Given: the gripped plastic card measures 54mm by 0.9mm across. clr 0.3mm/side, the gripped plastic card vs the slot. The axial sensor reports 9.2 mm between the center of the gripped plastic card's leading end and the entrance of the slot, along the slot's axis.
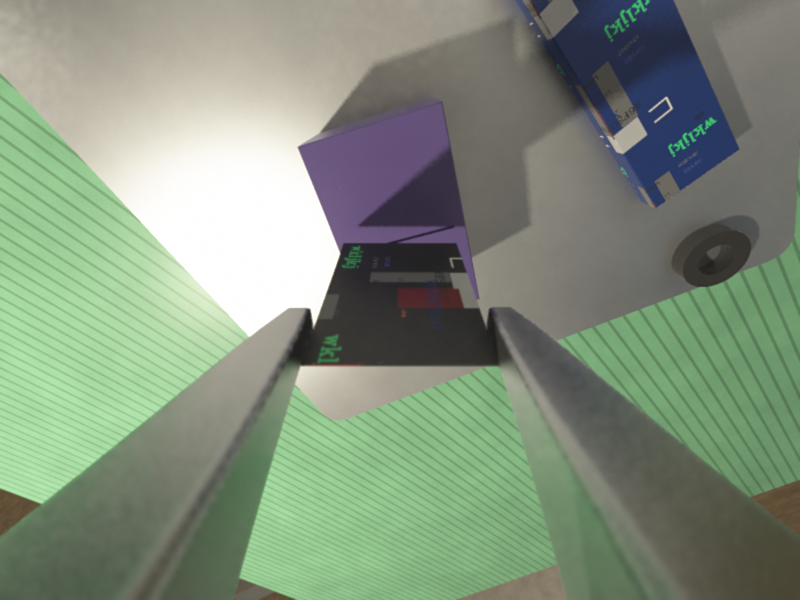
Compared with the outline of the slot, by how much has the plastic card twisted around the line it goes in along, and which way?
Clockwise, 16°.
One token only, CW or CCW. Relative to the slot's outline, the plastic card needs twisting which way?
CCW
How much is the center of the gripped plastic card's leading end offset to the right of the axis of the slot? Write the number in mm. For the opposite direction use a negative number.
-0.6
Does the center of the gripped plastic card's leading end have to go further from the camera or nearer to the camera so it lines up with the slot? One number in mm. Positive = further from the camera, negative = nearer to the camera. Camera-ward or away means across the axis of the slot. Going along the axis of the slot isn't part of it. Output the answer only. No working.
2.1
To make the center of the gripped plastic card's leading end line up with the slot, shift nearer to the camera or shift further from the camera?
further
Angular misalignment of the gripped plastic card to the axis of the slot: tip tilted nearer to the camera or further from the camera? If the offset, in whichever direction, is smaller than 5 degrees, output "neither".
neither
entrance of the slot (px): (401, 240)
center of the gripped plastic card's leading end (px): (400, 243)
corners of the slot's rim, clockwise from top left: (351, 252), (452, 225), (452, 228), (352, 254)
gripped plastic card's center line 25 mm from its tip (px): (400, 266)
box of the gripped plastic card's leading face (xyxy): [346, 242, 453, 244]
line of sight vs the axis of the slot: 22 degrees
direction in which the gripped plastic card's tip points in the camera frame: [0.00, -0.52, 0.85]
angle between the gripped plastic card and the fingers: 0 degrees
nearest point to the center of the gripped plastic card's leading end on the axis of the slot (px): (401, 247)
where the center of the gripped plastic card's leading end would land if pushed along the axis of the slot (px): (400, 236)
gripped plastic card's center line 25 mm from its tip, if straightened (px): (400, 266)
